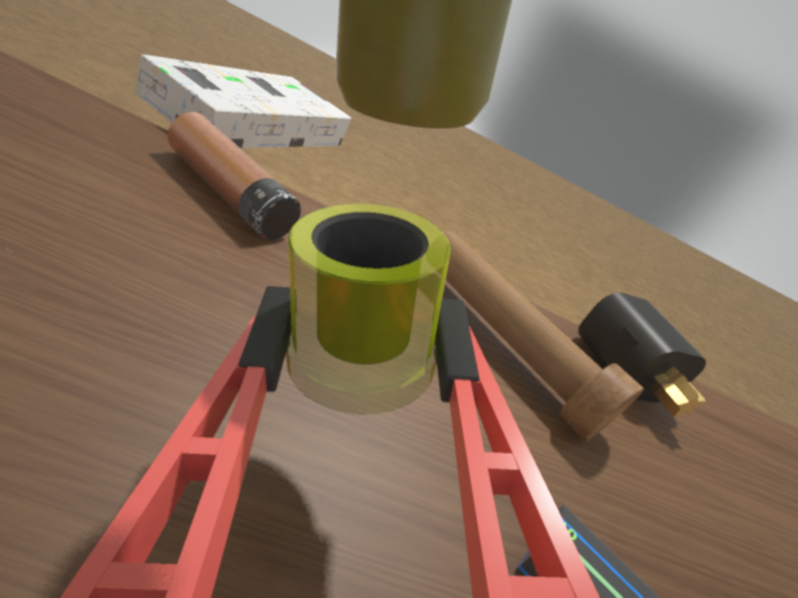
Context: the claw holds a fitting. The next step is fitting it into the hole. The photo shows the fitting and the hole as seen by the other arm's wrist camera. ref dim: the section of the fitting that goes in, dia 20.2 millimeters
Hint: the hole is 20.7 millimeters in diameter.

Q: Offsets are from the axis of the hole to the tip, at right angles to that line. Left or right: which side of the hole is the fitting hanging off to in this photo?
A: right
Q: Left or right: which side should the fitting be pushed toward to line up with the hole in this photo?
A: left
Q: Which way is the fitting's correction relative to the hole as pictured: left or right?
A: Left
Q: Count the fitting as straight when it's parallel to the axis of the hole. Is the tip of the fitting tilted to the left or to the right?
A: The tip is tilted to the left.
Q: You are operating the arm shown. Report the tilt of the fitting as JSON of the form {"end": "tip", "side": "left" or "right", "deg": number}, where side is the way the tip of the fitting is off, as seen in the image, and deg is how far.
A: {"end": "tip", "side": "left", "deg": 2}
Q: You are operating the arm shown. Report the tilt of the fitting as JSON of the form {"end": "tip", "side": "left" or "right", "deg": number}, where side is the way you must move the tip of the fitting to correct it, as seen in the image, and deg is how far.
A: {"end": "tip", "side": "right", "deg": 2}
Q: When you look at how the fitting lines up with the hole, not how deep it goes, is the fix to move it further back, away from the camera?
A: Yes
